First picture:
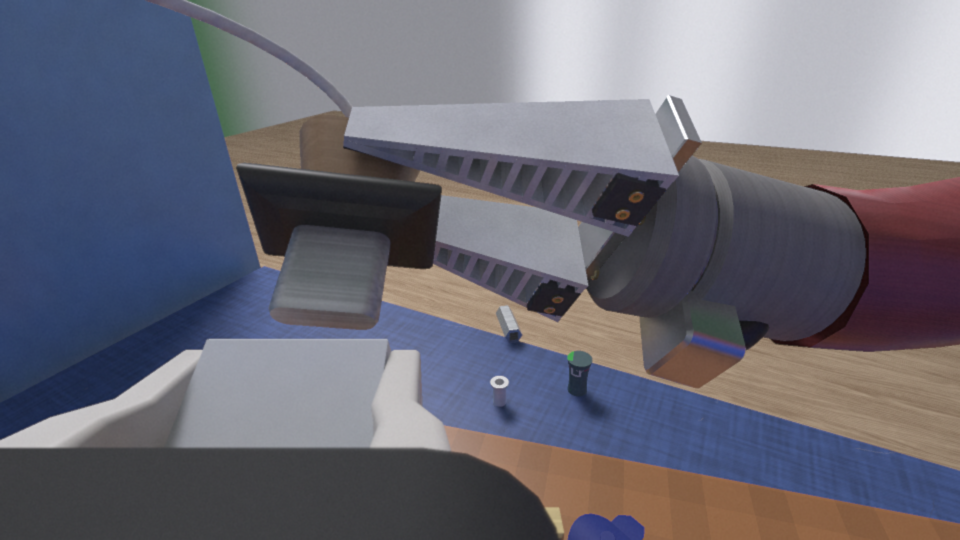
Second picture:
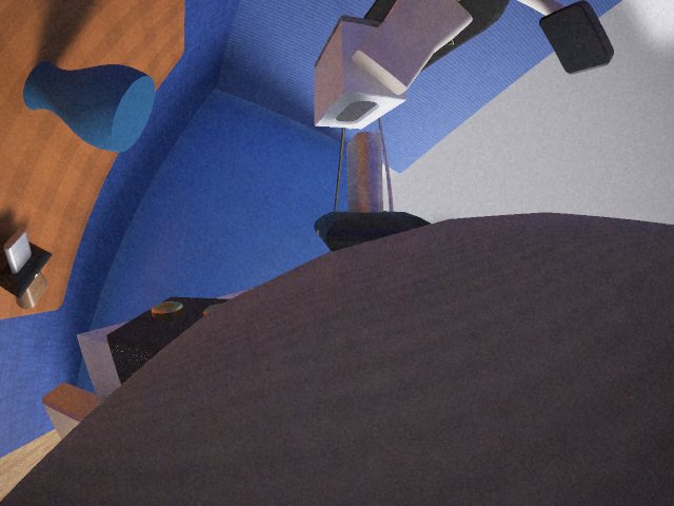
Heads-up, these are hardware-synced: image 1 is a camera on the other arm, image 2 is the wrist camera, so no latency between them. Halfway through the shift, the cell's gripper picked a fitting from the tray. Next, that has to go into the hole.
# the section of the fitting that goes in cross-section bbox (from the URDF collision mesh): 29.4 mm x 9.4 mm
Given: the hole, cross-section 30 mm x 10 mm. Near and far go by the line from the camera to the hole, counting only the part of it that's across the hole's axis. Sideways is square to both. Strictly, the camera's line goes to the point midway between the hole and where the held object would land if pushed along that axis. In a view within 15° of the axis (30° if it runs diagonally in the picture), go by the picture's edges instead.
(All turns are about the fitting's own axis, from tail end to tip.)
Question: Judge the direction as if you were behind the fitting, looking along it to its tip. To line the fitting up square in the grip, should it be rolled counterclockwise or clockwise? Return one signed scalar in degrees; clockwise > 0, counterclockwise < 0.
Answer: -8
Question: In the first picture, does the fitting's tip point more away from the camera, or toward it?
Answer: Toward
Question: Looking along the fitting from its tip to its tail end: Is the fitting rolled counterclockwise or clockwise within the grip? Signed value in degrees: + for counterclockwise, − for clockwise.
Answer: 8
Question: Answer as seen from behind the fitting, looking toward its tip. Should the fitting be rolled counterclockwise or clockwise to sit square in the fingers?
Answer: Counterclockwise
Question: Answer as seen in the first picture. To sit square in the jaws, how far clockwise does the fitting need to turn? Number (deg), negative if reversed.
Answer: 8
